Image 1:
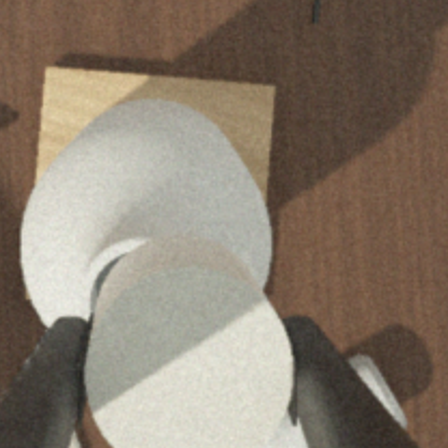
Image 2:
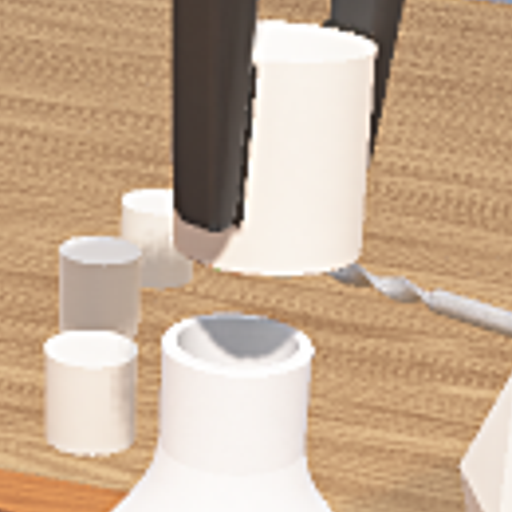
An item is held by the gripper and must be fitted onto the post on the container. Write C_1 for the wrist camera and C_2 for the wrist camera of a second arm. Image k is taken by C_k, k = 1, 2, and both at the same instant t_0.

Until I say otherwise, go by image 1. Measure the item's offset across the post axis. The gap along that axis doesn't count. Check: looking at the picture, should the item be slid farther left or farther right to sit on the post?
Farther left
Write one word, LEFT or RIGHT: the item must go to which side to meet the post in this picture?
LEFT
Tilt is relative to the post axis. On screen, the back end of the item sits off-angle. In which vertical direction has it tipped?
Up
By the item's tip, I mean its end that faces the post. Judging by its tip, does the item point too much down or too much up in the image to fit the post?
down
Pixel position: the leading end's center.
(180, 320)
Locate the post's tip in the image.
(141, 302)
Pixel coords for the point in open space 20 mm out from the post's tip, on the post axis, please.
(138, 336)
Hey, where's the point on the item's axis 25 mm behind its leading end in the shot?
(188, 363)
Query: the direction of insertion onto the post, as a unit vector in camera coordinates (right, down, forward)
[-0.02, 0.04, 1.00]
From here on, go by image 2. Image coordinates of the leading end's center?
(267, 246)
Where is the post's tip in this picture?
(238, 341)
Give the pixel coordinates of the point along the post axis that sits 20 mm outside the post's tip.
(246, 208)
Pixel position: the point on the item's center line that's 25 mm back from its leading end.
(275, 70)
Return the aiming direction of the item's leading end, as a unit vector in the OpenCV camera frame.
[-0.08, 0.90, 0.43]
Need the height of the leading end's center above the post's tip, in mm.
12.7 mm
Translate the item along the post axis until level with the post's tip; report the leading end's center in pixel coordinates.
(261, 328)
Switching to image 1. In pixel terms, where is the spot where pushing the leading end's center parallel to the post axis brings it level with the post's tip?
(179, 299)
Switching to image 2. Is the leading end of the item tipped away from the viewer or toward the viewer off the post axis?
toward
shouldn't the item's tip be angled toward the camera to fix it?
no
